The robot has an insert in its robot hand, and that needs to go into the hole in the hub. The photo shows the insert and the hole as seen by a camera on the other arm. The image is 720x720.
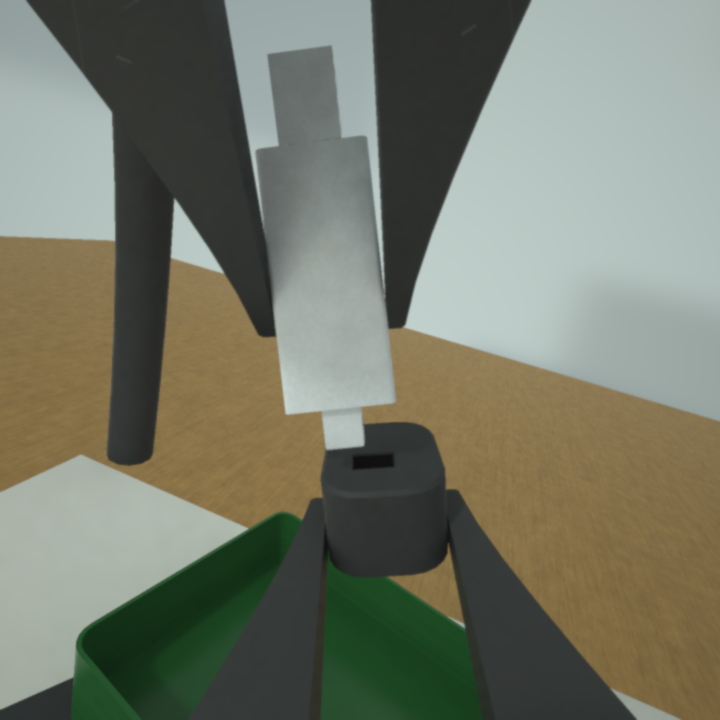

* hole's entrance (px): (373, 460)
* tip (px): (346, 445)
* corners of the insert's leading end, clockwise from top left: (328, 444), (364, 440), (364, 446), (326, 450)
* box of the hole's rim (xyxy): [352, 452, 394, 469]
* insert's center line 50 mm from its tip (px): (313, 157)
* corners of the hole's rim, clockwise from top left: (353, 455), (392, 452), (394, 466), (352, 469)
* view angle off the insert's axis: 78°
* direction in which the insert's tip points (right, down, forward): [0.11, 0.99, 0.03]
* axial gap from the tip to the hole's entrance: 5 mm
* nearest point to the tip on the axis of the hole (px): (371, 436)
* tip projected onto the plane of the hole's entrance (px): (348, 469)
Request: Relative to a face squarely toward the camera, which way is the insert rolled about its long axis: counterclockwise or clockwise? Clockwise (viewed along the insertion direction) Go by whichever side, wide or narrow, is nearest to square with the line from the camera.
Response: clockwise
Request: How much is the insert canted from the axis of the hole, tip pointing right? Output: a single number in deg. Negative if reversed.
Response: 1
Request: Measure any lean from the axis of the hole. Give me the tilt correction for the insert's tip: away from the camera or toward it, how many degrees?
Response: Away from the camera, 13°
